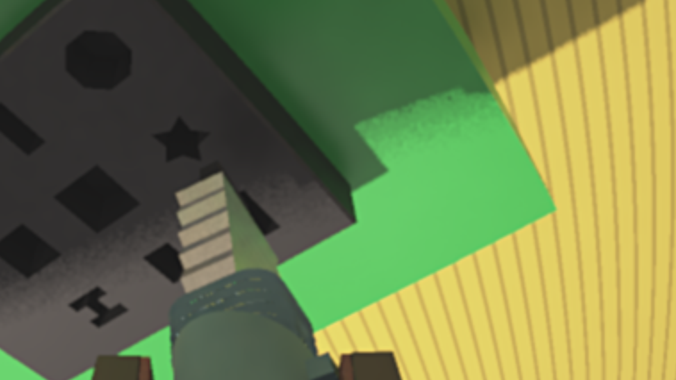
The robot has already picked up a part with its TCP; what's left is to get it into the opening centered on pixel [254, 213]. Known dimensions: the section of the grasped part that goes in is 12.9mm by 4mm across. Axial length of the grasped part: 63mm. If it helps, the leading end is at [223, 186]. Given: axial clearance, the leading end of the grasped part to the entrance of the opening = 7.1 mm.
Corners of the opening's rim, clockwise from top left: [227, 199], [243, 189], [281, 227], [264, 236]
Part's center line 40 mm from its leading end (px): [244, 338]
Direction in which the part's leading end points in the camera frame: [-0.11, -0.69, 0.72]
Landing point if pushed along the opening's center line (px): [224, 165]
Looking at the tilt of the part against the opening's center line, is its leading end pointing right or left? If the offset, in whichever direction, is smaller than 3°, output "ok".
Left
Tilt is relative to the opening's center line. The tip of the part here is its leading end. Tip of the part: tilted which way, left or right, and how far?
5.1° to the left
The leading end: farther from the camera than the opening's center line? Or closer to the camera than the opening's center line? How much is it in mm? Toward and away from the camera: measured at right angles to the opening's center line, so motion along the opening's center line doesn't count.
Closer, 13 mm
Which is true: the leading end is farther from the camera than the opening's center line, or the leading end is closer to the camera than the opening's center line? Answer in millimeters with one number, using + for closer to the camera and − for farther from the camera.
13
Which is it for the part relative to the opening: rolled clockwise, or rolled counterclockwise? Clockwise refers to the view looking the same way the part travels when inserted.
Clockwise
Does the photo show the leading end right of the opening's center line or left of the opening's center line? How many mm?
Left, 6 mm
